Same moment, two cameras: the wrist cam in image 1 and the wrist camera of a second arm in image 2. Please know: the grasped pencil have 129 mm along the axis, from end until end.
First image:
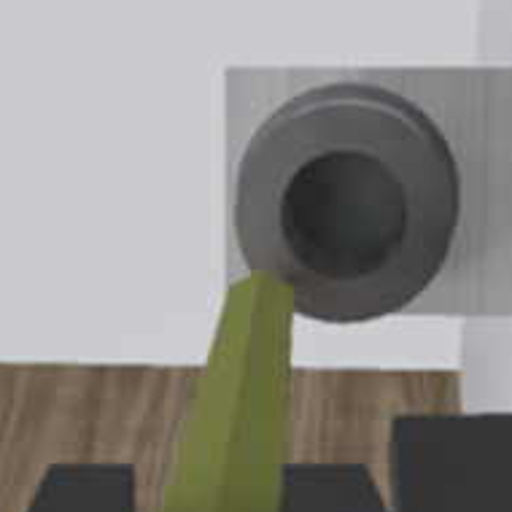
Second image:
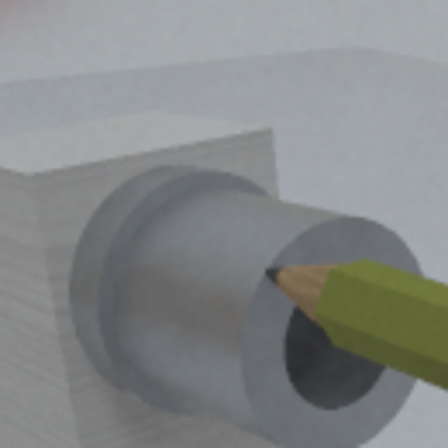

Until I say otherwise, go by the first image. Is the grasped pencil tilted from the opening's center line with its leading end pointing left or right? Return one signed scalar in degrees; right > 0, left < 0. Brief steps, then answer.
Leading end at (263,287)
50 mm back along its center line: (249,370)
If it were straight, that would be at (230,359)
The difference has a component of 19.4 px right
At about 10.44 px/mm, that's 19.4 / 10.44 = 1.9 mm
Its back end leans asin(1.9 / 50) = 2° that way, so its leading end points left
=> -2
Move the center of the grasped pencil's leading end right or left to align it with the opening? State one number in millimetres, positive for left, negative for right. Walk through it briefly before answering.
Leading end at (263,287), opening at (343,215)
Gap along the axis ≈ 0.2 mm
Pushed straight in, it lands at (263,286)
Its miss has a component of 79.2 px left
Scale that way ≈ 8.05 px/mm
Offset = 79.2 / 8.05 = 9.8 mm
=> -9.8
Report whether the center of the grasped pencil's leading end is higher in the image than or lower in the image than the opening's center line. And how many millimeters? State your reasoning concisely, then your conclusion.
Leading end at (263,287), opening at (343,215)
Gap along the axis ≈ 0.2 mm
Pushed straight in, it lands at (263,286)
Its miss has a component of 72.3 px toward the bottom of the picture
Scale that way ≈ 8.02 px/mm
Offset = 72.3 / 8.02 = 9.0 mm
=> 9.0 mm lower
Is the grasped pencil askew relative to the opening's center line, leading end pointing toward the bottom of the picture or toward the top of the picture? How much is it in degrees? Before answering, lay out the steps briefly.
Leading end at (263,287)
50 mm back along its center line: (249,370)
If it were straight, that would be at (230,359)
The difference has a component of 11.1 px toward the bottom of the picture
At about 10.29 px/mm, that's 11.1 / 10.29 = 1.1 mm
Its back end leans asin(1.1 / 50) = 1° that way, so its leading end points toward the top of the picture
=> 1 deg up
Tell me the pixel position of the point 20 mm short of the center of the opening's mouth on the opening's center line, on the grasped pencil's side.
(341,232)
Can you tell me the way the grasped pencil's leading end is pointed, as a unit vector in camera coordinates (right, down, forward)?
[0.06, -0.23, 0.97]
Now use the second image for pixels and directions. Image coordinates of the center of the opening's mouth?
(340,340)
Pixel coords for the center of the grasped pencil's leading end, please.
(268,272)
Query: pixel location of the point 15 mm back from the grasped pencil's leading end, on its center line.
(358,305)
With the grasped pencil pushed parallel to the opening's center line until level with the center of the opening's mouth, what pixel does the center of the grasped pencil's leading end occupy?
(267,272)
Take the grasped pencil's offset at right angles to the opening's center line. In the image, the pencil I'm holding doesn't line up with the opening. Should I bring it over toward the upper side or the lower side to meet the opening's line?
lower
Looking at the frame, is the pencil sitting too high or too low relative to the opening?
Too high
